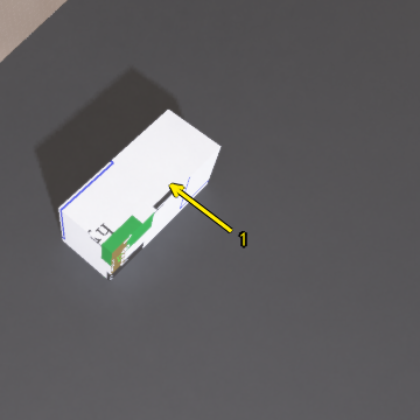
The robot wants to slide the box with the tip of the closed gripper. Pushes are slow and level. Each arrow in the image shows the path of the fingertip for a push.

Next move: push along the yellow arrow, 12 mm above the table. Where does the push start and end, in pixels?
From (230, 230) to (171, 185)

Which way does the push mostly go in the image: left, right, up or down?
left

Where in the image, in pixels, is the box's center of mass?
(139, 195)

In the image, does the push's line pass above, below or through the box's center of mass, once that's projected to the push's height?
Above it

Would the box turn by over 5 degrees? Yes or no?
Yes
